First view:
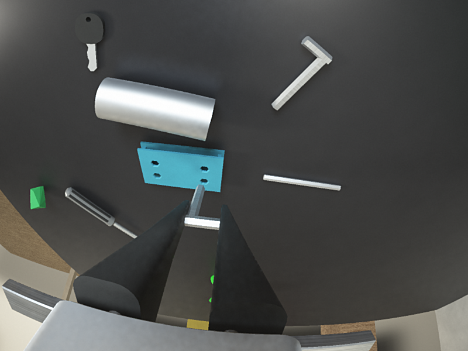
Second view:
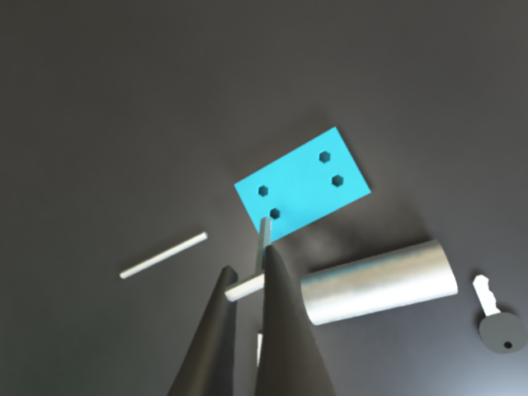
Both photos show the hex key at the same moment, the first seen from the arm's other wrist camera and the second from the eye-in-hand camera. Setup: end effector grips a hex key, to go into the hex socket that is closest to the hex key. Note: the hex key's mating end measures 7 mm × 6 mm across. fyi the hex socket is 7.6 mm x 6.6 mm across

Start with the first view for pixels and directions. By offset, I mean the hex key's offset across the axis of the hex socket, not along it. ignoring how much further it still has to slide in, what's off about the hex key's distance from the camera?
it's too close

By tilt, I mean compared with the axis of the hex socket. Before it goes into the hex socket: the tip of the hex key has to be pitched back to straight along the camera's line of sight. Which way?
Toward the lens
